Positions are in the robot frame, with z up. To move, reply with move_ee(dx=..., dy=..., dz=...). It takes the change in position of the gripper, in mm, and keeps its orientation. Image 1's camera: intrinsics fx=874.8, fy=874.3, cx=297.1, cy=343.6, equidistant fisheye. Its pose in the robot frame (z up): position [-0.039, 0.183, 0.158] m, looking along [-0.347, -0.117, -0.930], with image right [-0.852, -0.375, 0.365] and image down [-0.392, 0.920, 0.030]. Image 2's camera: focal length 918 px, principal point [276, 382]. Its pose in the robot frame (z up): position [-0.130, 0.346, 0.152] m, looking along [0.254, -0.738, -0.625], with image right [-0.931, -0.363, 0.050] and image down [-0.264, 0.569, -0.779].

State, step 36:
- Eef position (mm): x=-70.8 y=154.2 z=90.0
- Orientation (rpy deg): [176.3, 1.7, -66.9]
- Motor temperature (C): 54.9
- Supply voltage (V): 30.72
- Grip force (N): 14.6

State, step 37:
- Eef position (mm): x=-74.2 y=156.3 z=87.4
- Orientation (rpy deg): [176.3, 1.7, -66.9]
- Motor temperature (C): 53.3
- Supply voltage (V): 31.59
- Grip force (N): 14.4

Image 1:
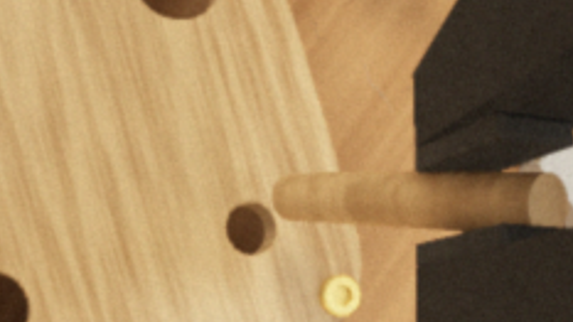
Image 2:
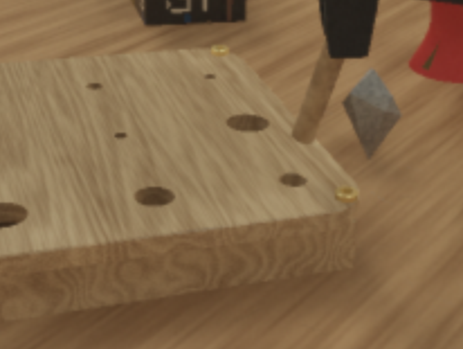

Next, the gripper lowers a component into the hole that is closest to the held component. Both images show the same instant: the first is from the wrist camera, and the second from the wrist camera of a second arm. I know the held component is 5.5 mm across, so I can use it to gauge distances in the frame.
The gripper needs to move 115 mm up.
move_ee(dx=0.0, dy=0.0, dz=115.0)
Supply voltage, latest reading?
31.59 V
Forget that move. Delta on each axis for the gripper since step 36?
x=-3.4 y=2.1 z=-2.6
